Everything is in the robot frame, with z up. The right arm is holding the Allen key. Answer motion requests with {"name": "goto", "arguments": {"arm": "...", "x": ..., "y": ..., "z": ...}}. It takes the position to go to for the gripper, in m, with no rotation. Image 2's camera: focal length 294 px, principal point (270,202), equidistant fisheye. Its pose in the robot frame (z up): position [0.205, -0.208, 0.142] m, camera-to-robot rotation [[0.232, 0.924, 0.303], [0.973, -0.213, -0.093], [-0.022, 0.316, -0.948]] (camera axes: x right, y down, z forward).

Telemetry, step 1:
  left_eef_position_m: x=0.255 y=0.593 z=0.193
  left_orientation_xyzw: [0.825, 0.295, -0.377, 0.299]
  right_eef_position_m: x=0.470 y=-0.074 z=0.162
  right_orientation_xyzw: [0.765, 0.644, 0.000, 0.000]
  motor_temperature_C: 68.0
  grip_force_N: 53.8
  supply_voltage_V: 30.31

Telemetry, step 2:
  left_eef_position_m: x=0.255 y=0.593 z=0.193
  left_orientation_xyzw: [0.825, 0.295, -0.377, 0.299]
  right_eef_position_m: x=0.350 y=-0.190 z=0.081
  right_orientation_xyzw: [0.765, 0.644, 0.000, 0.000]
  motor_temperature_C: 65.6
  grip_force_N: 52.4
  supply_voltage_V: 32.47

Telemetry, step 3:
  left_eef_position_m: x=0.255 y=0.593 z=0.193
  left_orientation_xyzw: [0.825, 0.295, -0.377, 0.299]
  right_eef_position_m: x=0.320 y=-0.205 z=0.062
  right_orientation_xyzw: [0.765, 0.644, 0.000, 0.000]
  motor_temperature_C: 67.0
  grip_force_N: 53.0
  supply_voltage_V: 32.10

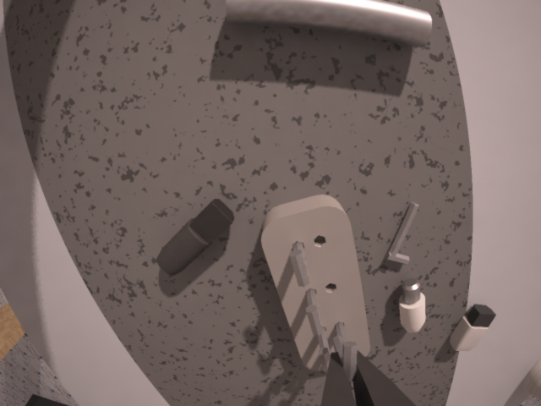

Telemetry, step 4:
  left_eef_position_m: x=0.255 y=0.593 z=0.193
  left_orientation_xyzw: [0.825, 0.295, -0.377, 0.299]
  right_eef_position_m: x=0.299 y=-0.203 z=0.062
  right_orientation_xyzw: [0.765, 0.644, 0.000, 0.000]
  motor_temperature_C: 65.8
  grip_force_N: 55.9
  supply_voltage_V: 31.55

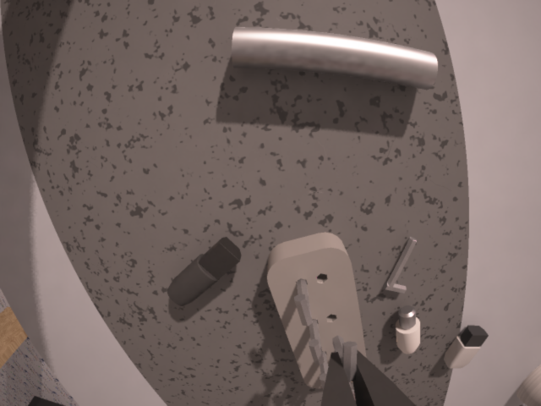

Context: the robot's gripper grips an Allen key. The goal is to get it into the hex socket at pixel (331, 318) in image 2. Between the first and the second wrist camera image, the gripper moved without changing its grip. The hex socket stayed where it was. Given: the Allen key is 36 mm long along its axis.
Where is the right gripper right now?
x=0.299 y=-0.203 z=0.062
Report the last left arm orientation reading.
[0.825, 0.295, -0.377, 0.299]
